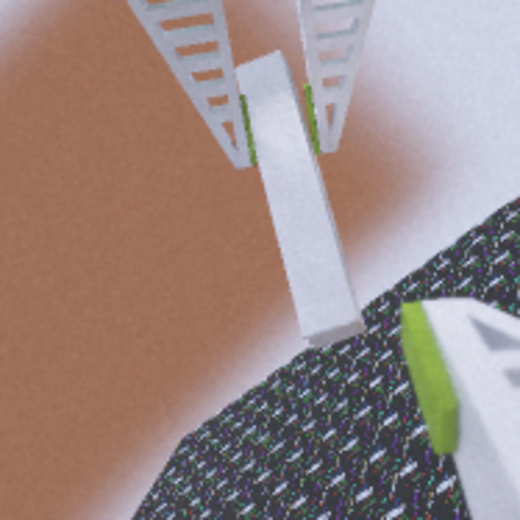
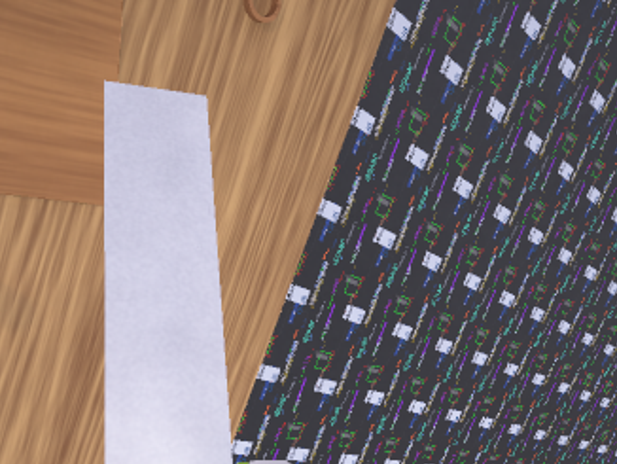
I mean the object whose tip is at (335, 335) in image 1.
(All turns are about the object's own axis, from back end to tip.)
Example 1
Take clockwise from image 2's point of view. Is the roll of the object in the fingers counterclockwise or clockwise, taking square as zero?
clockwise
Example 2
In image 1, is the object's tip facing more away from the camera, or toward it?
toward
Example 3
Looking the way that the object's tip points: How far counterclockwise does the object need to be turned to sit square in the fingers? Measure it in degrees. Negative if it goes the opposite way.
+15.3
